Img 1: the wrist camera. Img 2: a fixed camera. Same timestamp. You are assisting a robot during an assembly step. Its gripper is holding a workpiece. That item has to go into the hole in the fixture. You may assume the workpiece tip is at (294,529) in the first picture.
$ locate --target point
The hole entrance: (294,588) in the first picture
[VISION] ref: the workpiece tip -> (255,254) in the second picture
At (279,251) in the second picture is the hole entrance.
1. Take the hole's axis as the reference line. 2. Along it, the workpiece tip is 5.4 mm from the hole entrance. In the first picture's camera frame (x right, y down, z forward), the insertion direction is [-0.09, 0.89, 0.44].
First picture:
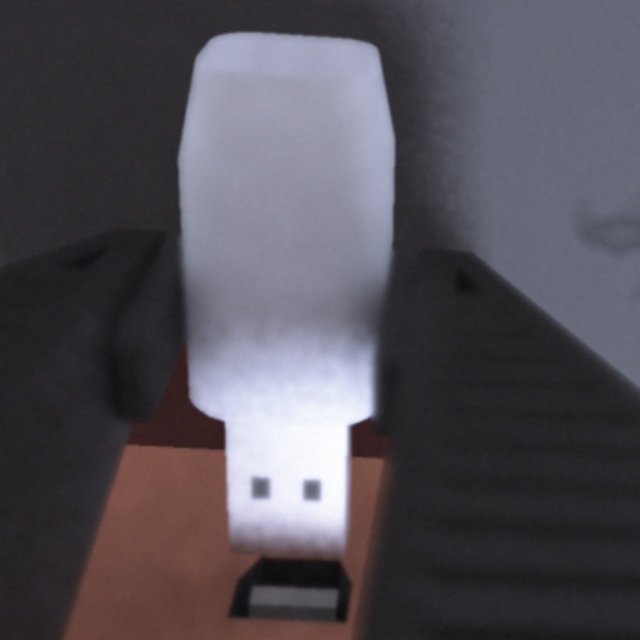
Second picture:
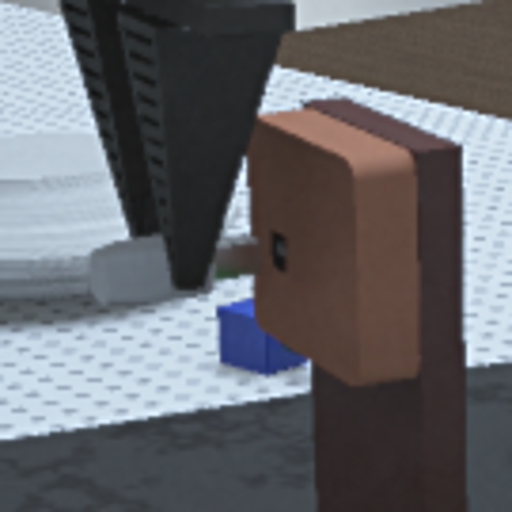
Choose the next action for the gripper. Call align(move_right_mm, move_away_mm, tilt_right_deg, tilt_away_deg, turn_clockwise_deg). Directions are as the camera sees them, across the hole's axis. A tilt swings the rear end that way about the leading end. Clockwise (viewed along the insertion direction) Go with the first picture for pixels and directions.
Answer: align(0.0, 0.2, 1, 0, 0)
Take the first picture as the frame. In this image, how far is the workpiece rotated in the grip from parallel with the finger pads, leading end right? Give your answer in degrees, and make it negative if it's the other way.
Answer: 0.6
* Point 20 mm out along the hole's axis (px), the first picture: (294,350)
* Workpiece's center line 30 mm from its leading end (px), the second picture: (122,274)
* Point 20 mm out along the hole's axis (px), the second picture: (191,264)
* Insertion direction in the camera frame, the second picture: [0.91, -0.21, 0.37]
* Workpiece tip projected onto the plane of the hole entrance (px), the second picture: (279,250)
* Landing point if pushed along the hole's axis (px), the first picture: (294,589)
